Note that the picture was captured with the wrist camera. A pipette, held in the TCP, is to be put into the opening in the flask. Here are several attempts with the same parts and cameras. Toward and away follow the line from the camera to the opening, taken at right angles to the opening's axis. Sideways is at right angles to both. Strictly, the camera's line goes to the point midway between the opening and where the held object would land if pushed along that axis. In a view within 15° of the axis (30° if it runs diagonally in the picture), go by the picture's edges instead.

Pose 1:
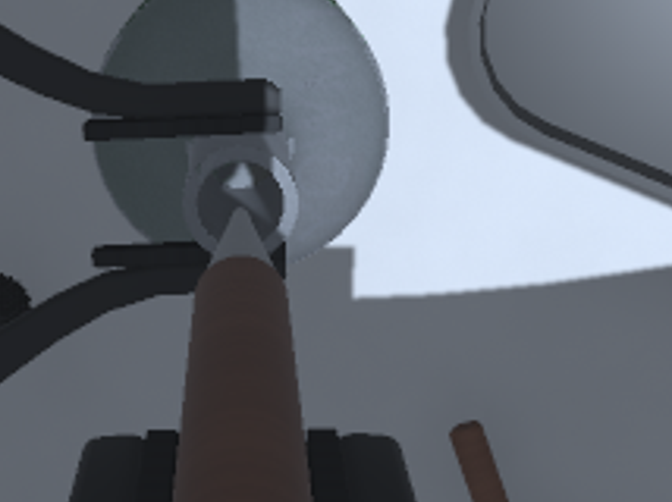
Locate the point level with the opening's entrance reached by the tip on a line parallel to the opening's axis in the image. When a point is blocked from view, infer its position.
(240,204)

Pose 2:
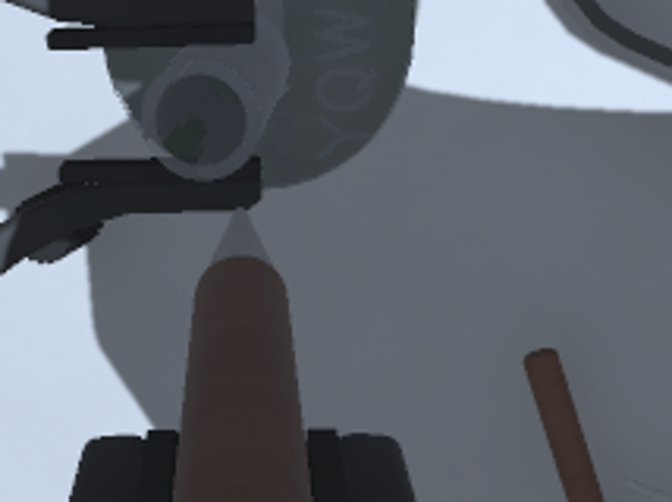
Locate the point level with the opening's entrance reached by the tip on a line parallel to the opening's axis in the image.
(240,214)

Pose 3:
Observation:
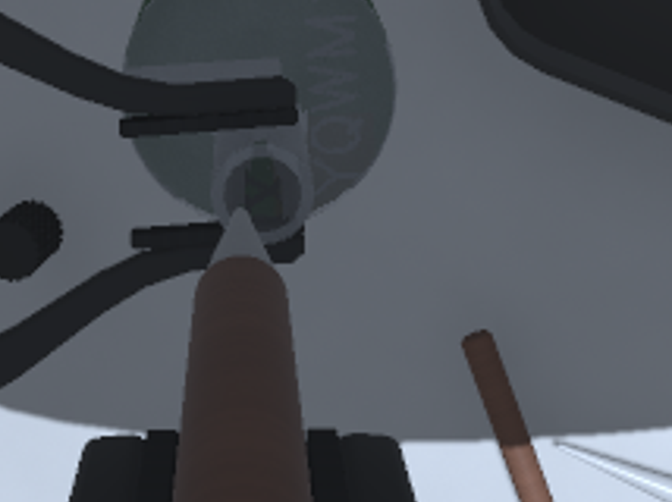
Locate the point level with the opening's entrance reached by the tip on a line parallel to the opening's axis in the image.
(241,152)

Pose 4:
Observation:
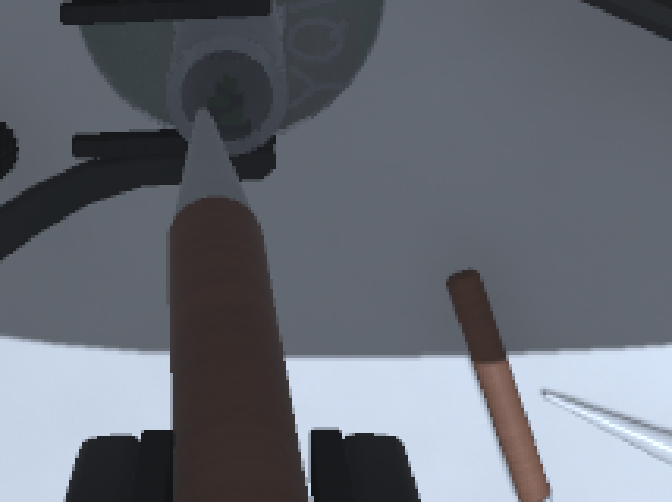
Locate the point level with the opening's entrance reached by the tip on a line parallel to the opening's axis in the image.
(203,109)

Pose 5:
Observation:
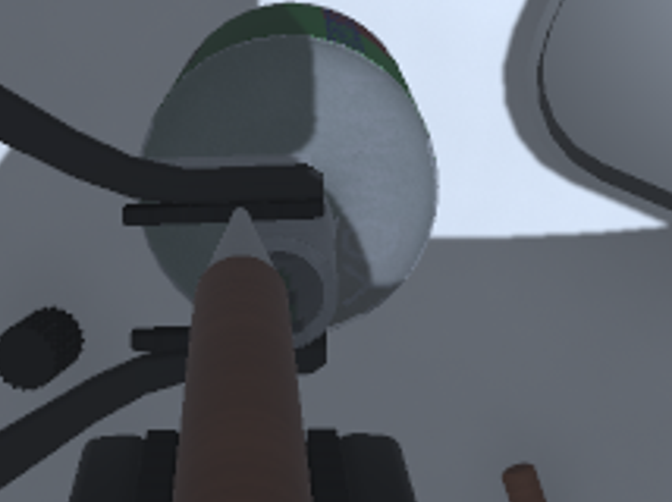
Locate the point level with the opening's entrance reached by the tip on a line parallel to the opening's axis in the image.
(240,214)
